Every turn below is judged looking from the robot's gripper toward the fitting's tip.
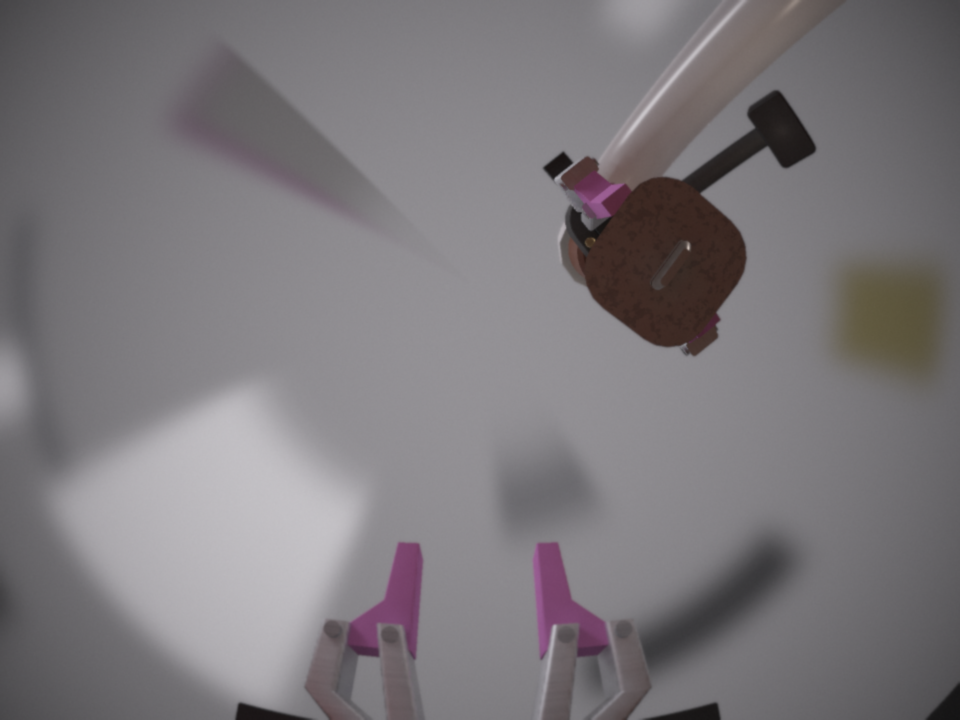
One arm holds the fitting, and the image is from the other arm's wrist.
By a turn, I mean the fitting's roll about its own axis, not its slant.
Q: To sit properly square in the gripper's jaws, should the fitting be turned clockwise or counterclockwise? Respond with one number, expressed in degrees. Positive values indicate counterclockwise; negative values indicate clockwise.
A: +16
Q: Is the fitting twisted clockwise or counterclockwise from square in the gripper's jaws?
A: clockwise
